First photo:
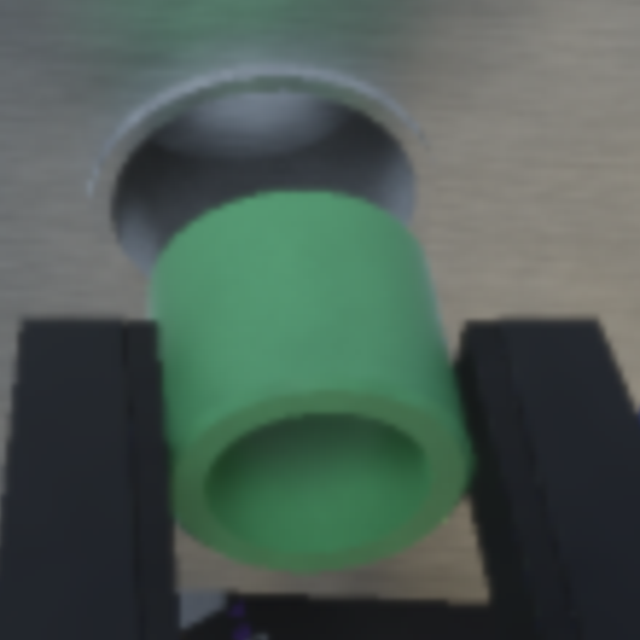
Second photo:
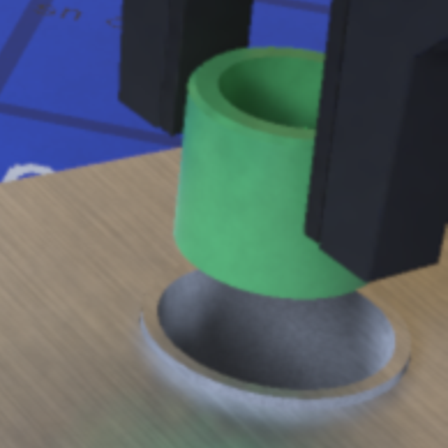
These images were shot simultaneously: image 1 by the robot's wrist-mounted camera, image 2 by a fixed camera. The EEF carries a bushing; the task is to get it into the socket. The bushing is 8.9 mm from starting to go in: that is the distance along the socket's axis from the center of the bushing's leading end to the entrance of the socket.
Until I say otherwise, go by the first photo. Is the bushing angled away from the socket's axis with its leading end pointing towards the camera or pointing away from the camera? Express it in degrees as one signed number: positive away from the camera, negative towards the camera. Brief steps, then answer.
Leading end at (288, 291)
10 mm back along its center line: (304, 399)
If it were straight, that would be at (304, 399)
The difference has a component of 0.0 px towards the camera
At about 9.15 px/mm, that's 0.0 / 9.15 = 0.0 mm
Its back end leans asin(0.0 / 10) = 0° that way
Final answer: 0
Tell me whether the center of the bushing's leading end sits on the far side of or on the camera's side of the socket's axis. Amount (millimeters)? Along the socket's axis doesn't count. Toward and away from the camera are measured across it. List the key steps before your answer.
The first photo: leading end at (288, 291), socket at (263, 205)
The second photo: leading end at (278, 243), socket at (275, 323)
Let g be the gap along the axis, d the offset away from the first photo's camera, and s the offset to the right in the first photo
s ≈ 1.0 mm
In the first photo it looks 6.5 mm out along the axis: 0.72 g + 0.7 d = 6.5
In the second photo it looks -0.6 mm across the axis (right is positive): 0.61 d - 0.79 s = -0.6
Solving: g = 8.7 mm, d = 0.3 mm
Final answer: 0.3 mm to the far side
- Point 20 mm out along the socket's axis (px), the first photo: (292, 411)
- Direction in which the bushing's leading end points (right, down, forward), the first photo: [0.00, -0.61, 0.79]
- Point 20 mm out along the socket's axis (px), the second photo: (295, 151)
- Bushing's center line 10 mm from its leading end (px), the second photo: (288, 156)
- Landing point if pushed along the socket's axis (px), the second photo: (269, 318)
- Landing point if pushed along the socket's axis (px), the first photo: (276, 205)
